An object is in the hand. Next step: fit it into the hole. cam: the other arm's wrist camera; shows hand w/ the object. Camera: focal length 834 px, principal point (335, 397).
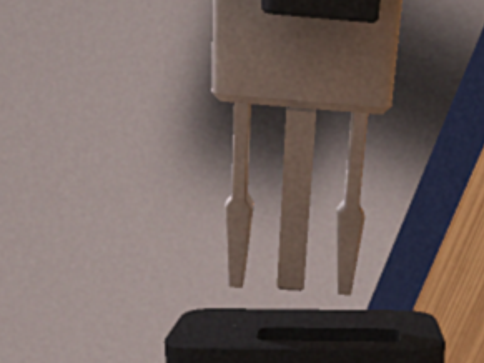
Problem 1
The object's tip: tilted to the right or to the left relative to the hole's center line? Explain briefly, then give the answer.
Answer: Tip at (290, 285)
30 mm back along its center line: (304, 66)
If it were straight, that would be at (288, 64)
The difference has a component of 15.8 px to the right
At about 7.55 px/mm, that's 15.8 / 7.55 = 2.1 mm
Its tail end leans asin(2.1 / 30) = 4° that way, so its tip points to the left
So: Left
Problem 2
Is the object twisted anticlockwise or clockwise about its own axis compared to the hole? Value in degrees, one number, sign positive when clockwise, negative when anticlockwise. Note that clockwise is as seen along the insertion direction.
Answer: -3
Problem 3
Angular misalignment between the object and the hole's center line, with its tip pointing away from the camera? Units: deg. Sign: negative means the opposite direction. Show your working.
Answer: If it were straight, the object would be seen about 77° from end-on
It's seen about 72° from end-on
Its tail end leans 77 - 72 = 5° nearer to the camera, so its tip points further from the camera
So: +5
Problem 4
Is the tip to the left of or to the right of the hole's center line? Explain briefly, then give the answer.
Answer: Tip at (290, 285), hole at (328, 334)
Gap along the axis ≈ 6.7 mm
Pushed straight in, it lands at (291, 329)
Its miss has a component of 37.9 px to the left
Scale that way ≈ 6.76 px/mm
Offset = 37.9 / 6.76 = 5.6 mm
So: Left
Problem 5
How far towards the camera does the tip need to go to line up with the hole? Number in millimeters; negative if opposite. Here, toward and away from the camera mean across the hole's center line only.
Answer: +2.5
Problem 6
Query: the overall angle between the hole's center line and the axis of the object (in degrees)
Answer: 6
